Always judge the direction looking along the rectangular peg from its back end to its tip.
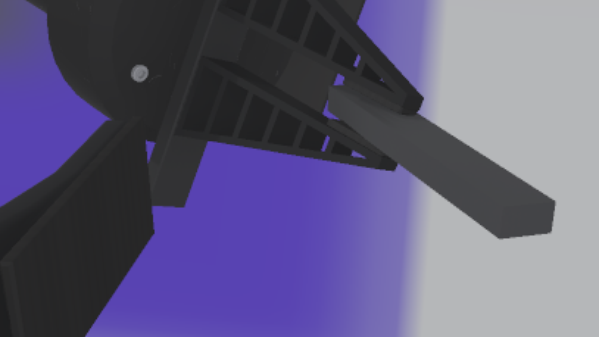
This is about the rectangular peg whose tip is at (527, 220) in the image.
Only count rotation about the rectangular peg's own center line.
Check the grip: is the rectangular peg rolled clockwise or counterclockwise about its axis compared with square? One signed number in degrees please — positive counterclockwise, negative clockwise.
-18

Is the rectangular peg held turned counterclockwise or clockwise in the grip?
clockwise
